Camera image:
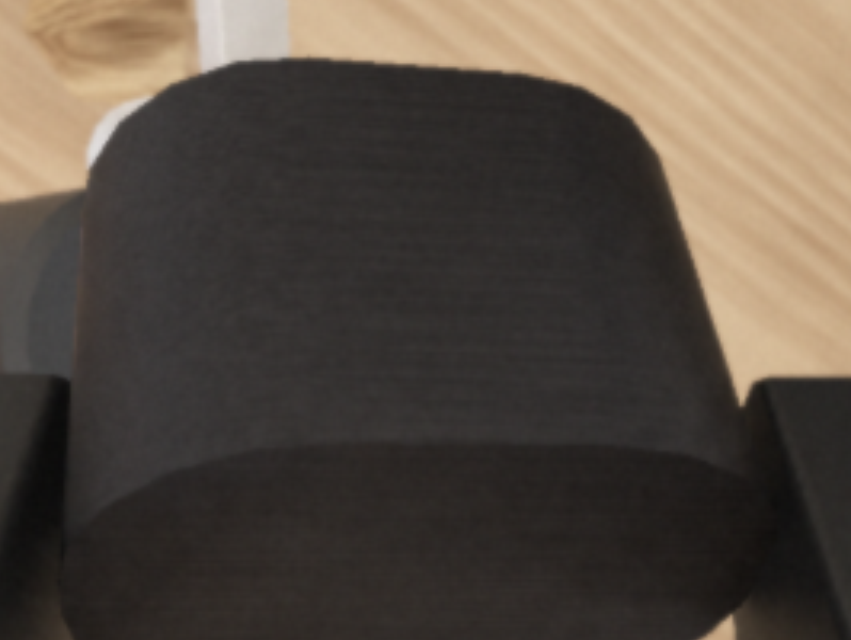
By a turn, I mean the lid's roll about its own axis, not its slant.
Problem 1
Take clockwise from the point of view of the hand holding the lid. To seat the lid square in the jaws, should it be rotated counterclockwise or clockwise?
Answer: Counterclockwise
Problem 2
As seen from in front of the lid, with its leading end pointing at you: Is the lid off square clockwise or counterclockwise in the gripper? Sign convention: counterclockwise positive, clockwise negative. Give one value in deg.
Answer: 10
